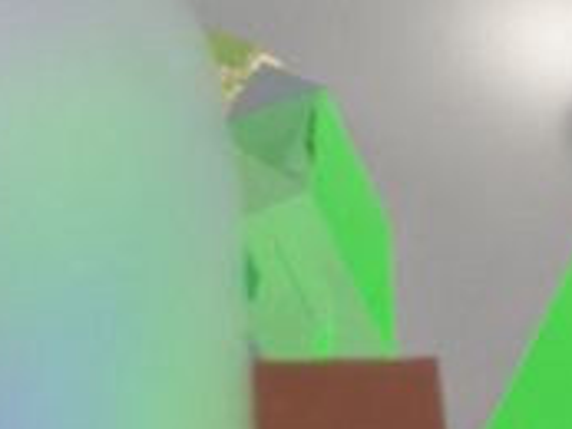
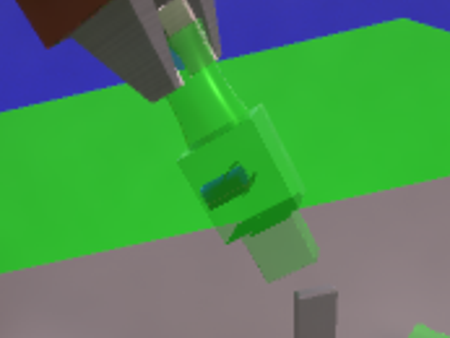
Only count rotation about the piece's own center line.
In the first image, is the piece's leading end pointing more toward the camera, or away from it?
Away
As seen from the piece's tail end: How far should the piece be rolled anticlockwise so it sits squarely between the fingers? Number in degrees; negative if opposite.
-23
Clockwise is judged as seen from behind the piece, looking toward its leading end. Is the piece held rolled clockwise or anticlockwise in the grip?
Anticlockwise
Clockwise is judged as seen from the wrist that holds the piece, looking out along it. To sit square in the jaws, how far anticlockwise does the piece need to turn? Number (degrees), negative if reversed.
-23
